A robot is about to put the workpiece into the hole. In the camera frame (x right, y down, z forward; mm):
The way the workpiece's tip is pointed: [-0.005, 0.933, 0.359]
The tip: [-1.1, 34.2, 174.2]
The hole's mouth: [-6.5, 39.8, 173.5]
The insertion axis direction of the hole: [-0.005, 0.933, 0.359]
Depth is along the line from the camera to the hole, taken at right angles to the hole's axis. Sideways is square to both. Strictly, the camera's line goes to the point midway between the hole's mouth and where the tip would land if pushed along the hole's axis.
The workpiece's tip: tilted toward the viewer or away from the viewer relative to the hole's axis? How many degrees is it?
0 degrees
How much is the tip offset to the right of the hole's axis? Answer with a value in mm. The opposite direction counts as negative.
5
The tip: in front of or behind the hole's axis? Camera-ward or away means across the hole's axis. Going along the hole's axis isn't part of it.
Behind
